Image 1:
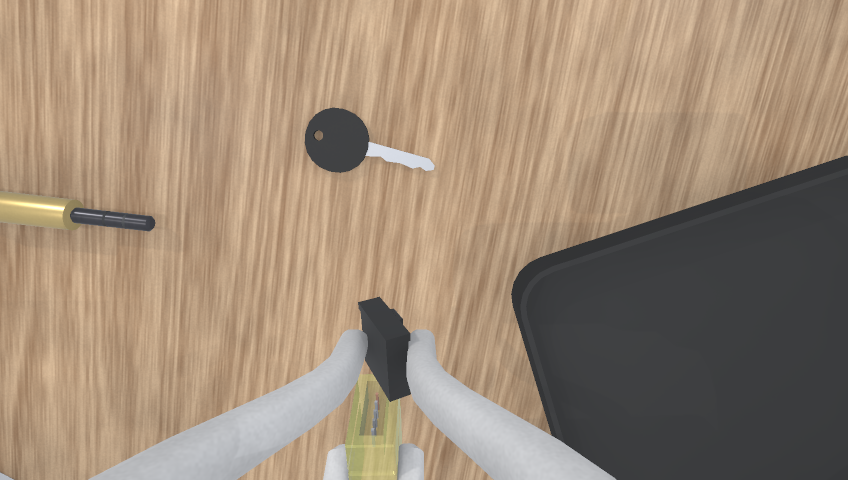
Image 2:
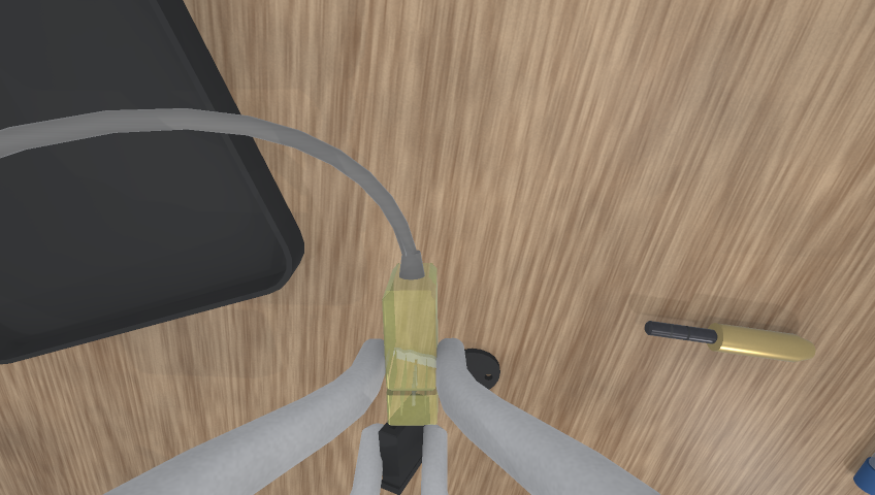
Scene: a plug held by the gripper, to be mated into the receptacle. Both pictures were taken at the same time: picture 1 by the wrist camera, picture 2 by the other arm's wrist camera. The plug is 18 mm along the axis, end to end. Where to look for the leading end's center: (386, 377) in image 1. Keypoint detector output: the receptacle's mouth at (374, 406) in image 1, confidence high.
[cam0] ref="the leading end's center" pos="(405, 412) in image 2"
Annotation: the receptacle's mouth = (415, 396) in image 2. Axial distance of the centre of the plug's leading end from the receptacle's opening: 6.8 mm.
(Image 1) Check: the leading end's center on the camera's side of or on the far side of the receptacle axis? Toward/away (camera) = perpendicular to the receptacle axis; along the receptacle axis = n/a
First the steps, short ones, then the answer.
Image 1: leading end at (386, 377), receptacle at (374, 406)
Image 2: leading end at (405, 412), receptacle at (415, 396)
Let g be the gap along the axis, d the offset away from image 1's camera, and s the offset to the right in image 1
s ≈ 3.5 mm
In image 1 it looks 6.5 mm out along the axis: 0.7 g + 0.71 d - 0.01 s = 6.5
In image 2 it looks 4.0 mm out along the axis: 0.84 g - 0.53 d - 0.11 s = 4.0
Solving: g = 6.8 mm, d = 2.5 mm
=> Far side
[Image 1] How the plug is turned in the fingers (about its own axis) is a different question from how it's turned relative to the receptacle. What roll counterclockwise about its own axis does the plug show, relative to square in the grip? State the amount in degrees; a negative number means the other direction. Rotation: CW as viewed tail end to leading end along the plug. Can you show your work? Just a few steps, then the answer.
Across its leading end, its midline runs from (376, 380) to (396, 374)
Square in the fingers, that would run from (375, 377) to (397, 377)
So it's rolled about 26° counterclockwise
=> 26
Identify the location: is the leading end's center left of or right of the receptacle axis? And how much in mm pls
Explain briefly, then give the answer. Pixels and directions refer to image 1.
Leading end at (386, 377), receptacle at (374, 406)
Gap along the axis ≈ 6.8 mm
Pushed straight in, it lands at (387, 397)
Its miss has a component of 13.6 px right
Scale that way ≈ 3.86 px/mm
Offset = 13.6 / 3.86 = 3.5 mm
=> 3.5 mm right
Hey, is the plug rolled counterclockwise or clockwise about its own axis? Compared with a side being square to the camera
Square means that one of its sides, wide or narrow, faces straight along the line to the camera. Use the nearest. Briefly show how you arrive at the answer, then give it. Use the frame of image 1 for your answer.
Across its leading end, its midline runs from (376, 380) to (396, 374)
Square to the camera, that would run from (375, 378) to (397, 376)
So it's rolled about 19° counterclockwise
=> Counterclockwise
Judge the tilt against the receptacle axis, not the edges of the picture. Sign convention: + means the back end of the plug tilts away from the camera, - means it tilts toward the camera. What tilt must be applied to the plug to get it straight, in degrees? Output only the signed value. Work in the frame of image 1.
-4
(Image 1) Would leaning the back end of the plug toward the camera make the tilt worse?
No
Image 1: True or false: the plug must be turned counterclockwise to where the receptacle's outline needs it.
False
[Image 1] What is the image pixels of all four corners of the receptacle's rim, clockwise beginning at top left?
(367, 380), (388, 380), (383, 435), (358, 435)
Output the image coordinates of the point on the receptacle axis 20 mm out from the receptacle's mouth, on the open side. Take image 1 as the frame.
(370, 343)
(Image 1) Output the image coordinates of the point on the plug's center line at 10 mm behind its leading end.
(384, 344)
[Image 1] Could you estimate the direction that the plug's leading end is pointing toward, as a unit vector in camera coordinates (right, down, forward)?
[0.03, 0.93, 0.36]
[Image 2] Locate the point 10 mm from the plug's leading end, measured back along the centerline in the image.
(406, 442)
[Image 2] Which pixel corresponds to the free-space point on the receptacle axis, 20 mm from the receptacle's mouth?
(417, 461)
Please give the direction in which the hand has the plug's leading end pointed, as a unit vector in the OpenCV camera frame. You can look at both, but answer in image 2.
[-0.03, -0.95, -0.31]
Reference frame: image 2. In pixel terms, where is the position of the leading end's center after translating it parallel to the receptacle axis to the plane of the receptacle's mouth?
(404, 390)
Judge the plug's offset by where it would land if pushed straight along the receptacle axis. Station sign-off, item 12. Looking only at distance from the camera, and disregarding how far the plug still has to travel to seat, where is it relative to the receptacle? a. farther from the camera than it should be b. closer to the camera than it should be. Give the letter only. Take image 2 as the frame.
a
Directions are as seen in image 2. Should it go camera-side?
Yes.
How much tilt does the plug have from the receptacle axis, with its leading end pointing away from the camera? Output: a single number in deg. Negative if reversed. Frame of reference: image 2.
-4
